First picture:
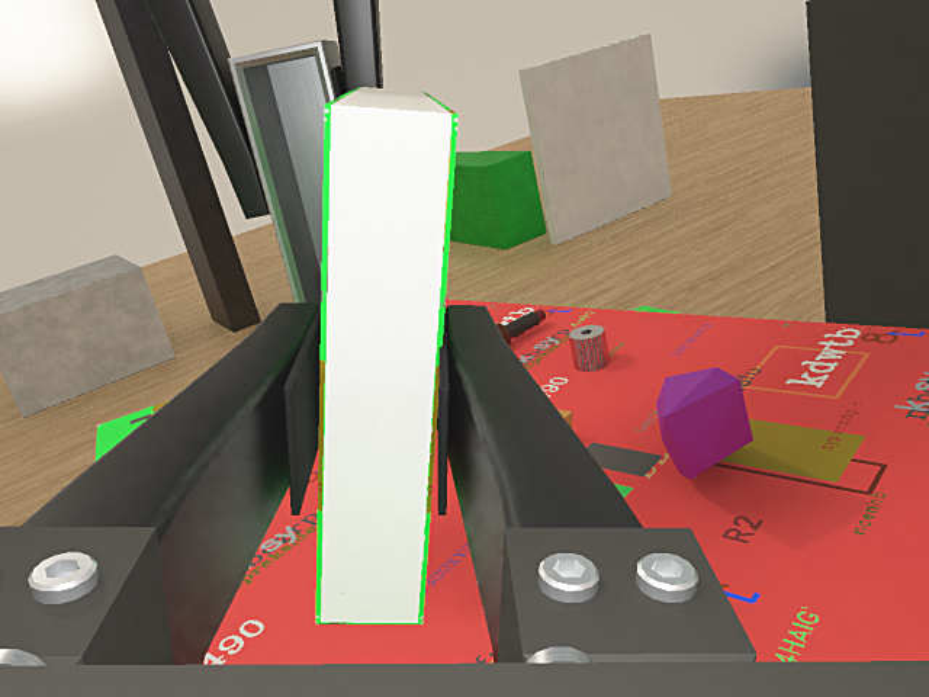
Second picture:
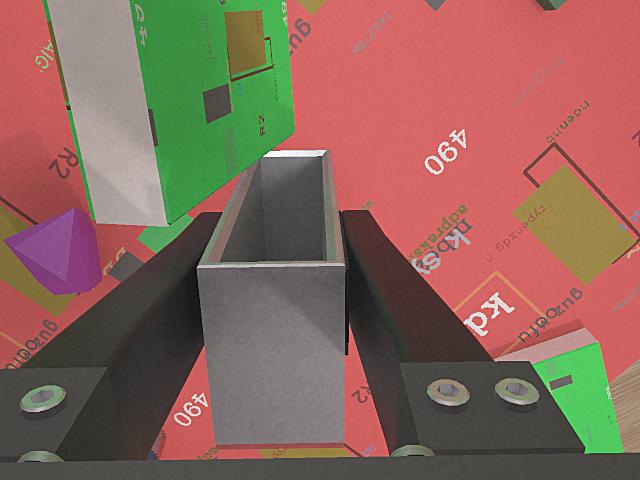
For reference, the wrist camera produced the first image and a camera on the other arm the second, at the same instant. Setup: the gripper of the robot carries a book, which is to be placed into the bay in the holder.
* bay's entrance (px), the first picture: (316,215)
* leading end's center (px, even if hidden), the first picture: (385,240)
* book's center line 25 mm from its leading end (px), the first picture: (384,259)
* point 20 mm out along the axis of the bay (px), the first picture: (307,229)
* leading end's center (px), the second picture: (217,168)
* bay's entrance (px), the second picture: (284,189)
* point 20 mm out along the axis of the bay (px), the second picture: (281,112)
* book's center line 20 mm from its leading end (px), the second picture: (208,94)
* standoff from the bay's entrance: 3 mm
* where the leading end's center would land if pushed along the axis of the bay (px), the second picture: (218,179)
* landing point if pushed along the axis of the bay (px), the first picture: (385,238)

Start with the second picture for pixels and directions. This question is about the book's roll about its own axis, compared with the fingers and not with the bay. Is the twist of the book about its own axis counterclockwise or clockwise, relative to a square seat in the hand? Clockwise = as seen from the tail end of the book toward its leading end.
clockwise

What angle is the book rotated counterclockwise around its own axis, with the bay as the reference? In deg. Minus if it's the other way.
-15

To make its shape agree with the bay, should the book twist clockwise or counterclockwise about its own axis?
counterclockwise

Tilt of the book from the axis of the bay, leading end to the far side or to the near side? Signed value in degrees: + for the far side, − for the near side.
1

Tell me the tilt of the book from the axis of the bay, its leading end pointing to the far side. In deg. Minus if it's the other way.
1

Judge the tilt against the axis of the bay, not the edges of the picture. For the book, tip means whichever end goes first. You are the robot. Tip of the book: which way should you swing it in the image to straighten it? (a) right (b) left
b

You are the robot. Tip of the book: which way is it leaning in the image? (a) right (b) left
a

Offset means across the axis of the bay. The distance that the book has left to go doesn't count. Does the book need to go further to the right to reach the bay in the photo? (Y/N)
Y

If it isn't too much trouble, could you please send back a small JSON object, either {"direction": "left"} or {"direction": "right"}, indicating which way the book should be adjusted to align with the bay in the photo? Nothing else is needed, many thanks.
{"direction": "right"}

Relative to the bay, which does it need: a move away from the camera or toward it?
toward

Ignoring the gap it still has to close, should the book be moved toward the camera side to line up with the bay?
Yes

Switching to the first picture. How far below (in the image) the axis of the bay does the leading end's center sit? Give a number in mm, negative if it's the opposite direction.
7

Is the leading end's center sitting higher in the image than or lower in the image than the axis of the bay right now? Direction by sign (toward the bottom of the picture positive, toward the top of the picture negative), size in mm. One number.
7
